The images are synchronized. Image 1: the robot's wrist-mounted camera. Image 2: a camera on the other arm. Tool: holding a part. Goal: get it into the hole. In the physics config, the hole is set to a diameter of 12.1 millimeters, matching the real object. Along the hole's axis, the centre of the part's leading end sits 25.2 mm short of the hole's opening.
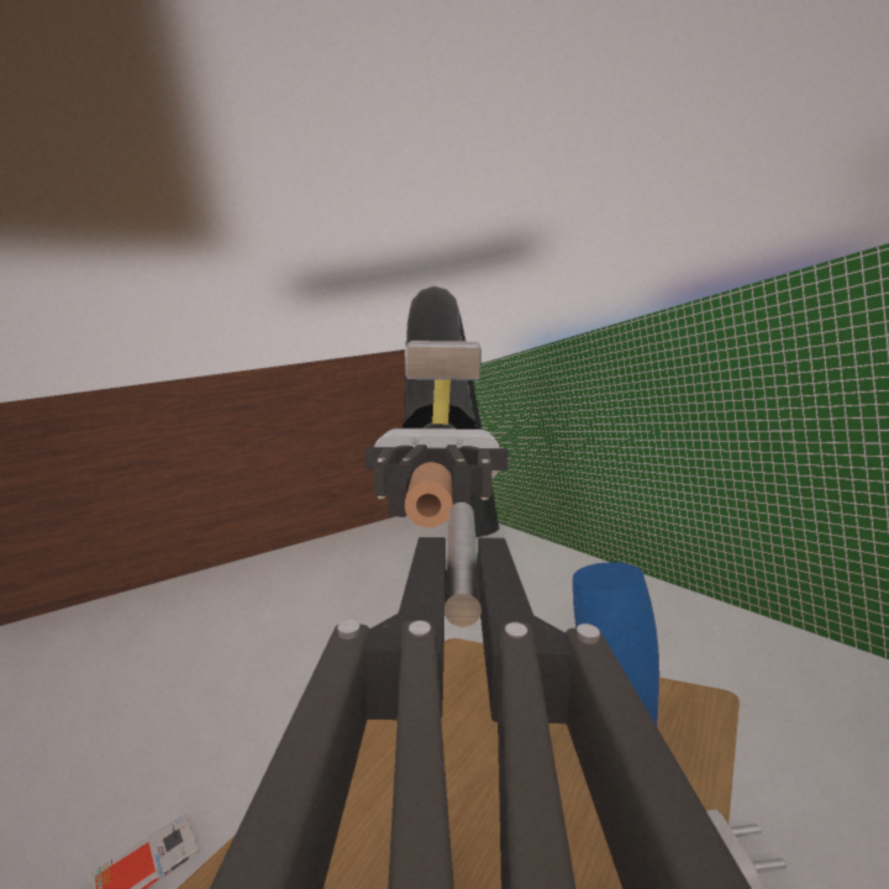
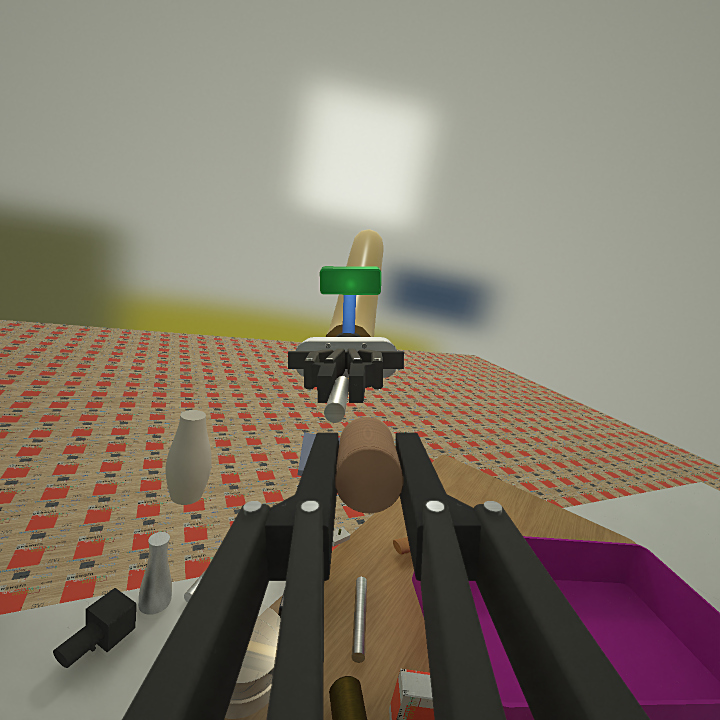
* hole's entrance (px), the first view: (428, 505)
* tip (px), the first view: (461, 513)
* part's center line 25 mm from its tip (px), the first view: (461, 539)
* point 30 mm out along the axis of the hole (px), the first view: (425, 531)
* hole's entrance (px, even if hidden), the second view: (366, 443)
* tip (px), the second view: (334, 412)
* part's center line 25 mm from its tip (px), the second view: (337, 400)
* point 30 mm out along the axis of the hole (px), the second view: (364, 421)
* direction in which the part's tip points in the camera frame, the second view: [-0.02, 0.12, -0.99]
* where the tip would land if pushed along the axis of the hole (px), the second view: (331, 429)
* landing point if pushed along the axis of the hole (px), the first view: (460, 493)
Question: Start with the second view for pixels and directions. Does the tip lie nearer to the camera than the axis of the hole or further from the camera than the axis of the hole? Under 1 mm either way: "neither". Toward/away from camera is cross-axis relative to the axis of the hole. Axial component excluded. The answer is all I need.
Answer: nearer
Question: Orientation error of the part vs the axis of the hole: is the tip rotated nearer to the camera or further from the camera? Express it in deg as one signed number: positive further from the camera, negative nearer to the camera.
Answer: 0
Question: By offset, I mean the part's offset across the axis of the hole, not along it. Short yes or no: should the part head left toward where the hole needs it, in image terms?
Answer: No
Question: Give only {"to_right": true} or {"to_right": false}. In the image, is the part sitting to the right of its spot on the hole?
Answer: {"to_right": false}
